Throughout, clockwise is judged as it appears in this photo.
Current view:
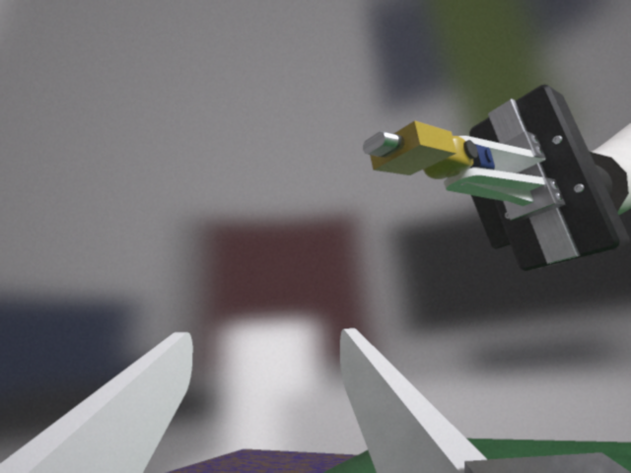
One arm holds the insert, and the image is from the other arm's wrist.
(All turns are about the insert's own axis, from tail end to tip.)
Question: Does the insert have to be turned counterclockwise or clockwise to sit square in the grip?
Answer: Counterclockwise
